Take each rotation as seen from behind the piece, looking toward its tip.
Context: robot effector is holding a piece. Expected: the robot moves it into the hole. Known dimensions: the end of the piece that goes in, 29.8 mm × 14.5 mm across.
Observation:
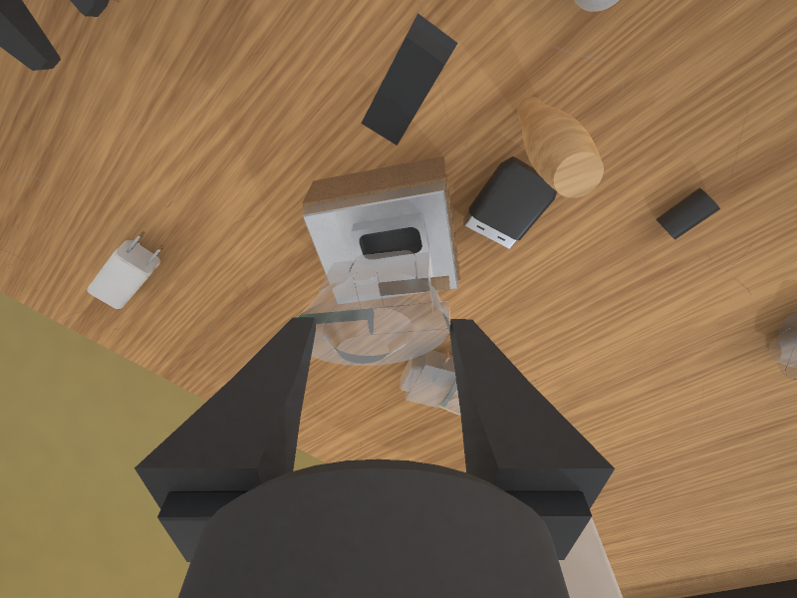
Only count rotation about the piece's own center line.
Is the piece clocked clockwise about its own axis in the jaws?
No
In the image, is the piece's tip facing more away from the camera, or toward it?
Away
